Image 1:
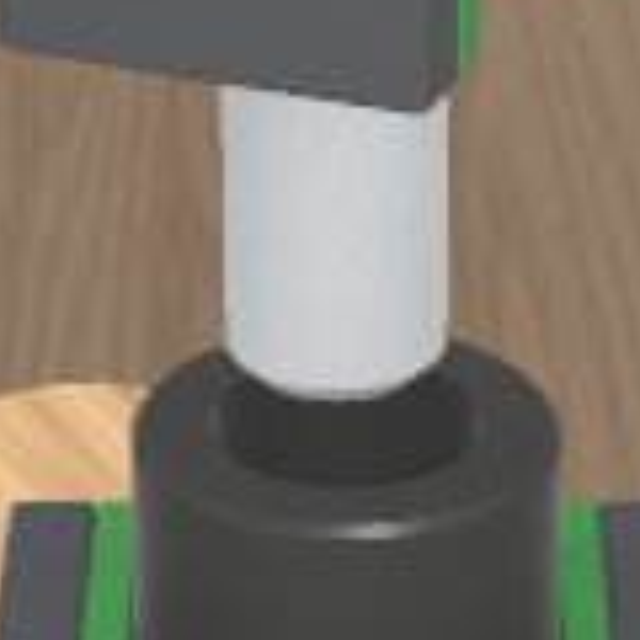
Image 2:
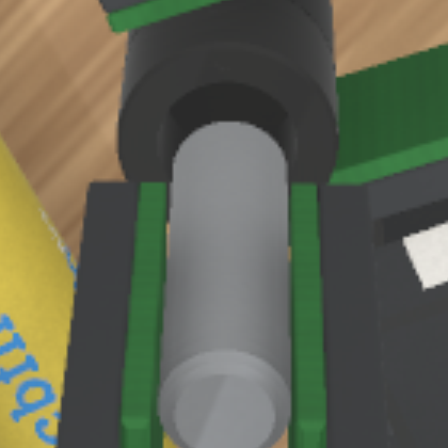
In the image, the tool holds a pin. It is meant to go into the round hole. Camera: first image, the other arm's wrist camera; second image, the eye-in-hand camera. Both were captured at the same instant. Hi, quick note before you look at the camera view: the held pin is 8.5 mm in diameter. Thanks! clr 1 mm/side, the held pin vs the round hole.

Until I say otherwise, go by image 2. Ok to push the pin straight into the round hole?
Yes. It's lined up and straight, so slide it straight in.
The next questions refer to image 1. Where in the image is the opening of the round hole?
(346, 420)
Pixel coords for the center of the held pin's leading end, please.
(336, 361)
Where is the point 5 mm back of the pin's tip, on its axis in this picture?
(336, 245)
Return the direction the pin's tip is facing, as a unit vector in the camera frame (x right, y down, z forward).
[0.00, 0.89, 0.46]
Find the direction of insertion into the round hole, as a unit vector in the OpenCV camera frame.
[0.00, 0.89, 0.45]
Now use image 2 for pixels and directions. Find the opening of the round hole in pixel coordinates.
(227, 144)
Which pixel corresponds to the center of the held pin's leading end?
(229, 165)
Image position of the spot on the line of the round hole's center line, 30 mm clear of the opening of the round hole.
(220, 359)
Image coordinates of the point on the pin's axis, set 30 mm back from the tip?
(225, 385)
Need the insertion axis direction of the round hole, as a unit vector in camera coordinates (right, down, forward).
[0.02, -0.42, 0.91]
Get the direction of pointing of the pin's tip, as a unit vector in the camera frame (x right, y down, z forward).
[0.01, -0.42, 0.91]
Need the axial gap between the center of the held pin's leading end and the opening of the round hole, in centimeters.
0.26 cm
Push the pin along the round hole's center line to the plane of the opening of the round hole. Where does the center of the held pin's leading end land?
(230, 148)
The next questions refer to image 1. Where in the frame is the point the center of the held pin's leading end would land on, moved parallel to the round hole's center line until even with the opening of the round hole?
(336, 422)
